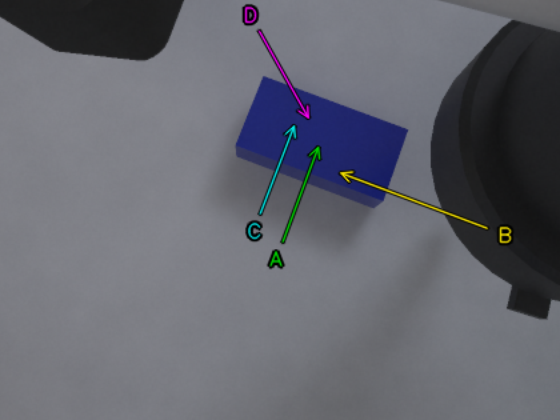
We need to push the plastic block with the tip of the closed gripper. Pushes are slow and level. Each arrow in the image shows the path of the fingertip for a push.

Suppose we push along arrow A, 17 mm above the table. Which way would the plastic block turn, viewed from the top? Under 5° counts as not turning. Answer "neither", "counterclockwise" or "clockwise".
neither
